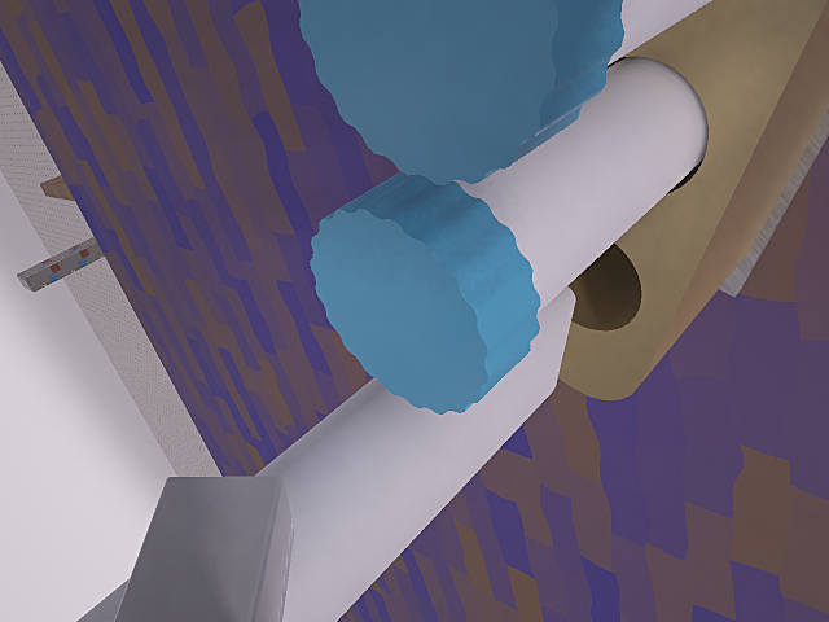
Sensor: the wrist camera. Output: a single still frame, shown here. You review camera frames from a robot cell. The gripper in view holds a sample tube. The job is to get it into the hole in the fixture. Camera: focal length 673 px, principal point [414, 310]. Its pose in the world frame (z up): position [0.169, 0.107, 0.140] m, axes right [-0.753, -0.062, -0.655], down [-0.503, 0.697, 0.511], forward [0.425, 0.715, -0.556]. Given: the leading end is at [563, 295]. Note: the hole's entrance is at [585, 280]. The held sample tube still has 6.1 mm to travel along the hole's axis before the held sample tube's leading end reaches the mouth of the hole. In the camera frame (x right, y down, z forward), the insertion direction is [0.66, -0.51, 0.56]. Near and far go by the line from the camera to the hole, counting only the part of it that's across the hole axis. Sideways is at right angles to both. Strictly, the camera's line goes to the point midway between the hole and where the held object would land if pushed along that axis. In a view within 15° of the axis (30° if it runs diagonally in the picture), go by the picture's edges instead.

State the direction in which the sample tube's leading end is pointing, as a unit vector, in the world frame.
[0.00, 0.00, -1.00]

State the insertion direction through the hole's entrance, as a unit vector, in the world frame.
[0.00, 0.00, -1.00]

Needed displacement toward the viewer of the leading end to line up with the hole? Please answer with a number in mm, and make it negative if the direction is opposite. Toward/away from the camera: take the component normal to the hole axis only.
0.2

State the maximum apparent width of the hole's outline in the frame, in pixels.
120 px

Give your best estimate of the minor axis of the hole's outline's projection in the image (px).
88 px

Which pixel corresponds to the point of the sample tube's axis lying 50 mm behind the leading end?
[349, 495]

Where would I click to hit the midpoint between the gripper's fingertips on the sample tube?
[256, 572]

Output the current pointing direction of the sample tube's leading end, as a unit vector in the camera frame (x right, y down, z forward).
[0.66, -0.51, 0.56]

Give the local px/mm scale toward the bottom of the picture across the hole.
5.9

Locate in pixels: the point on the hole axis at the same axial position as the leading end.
[566, 298]

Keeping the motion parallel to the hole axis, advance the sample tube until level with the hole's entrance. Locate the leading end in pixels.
[582, 278]
